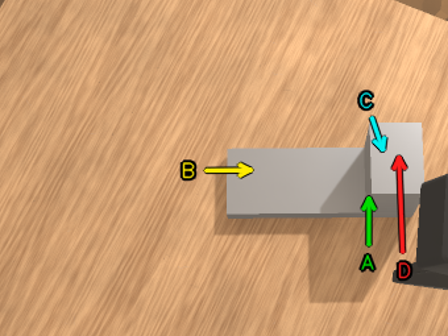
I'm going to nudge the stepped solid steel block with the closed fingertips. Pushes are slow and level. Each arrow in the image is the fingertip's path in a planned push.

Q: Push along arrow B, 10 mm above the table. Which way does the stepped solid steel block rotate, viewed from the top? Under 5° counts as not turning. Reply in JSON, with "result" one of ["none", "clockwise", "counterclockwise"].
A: {"result": "none"}
